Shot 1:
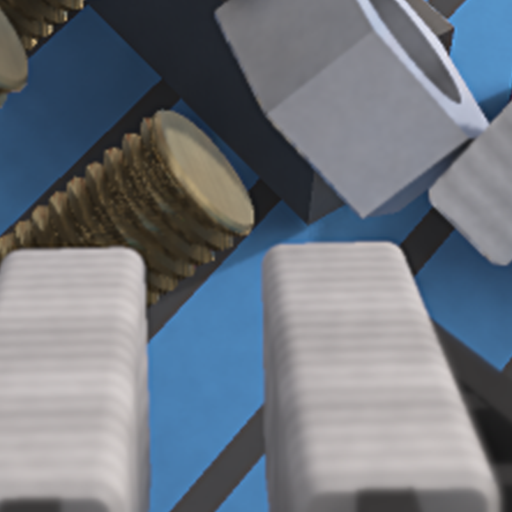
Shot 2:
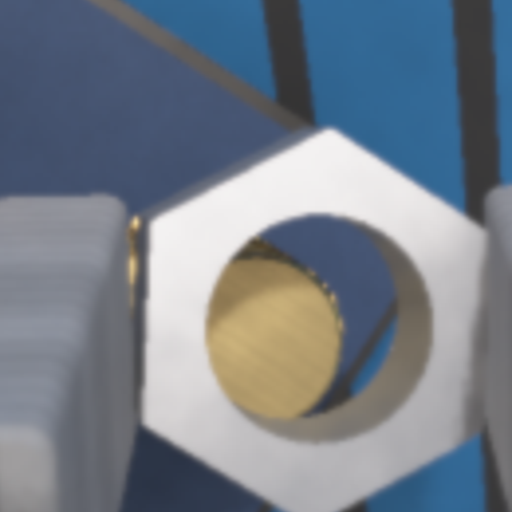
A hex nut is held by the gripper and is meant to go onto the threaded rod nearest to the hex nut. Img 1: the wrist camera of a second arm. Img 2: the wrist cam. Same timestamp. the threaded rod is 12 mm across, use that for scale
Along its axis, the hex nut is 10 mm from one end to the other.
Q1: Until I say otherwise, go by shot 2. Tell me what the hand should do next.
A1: Shift the hex nut 1 mm left and 3 mm down in the image. Then slide it straight on.

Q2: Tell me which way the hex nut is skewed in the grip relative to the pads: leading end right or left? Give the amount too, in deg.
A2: 9° left
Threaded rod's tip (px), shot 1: x=207, y=167
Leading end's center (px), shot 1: x=305, y=116
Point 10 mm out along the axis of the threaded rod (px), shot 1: x=307, y=89
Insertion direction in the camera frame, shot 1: [-0.76, 0.57, 0.32]
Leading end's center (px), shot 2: x=292, y=312
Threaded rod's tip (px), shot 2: x=254, y=343
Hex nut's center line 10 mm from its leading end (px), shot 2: x=320, y=328
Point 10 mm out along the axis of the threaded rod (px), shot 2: x=277, y=365
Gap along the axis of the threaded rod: 8 mm
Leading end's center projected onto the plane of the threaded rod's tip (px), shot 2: x=273, y=297
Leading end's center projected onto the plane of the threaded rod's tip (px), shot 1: x=228, y=177

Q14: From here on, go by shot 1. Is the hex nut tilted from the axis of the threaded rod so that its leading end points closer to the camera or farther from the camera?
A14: Closer

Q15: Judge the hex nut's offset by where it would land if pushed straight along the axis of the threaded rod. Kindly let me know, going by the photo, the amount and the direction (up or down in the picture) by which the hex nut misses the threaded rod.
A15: Down, 2 mm
